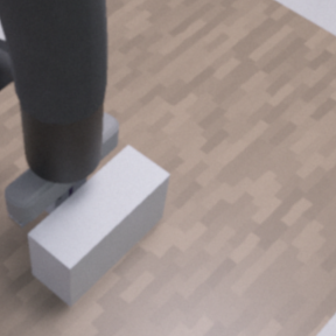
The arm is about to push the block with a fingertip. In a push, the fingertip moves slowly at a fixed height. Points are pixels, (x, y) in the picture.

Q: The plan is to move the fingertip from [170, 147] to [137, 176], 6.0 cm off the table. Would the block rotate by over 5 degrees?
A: No.
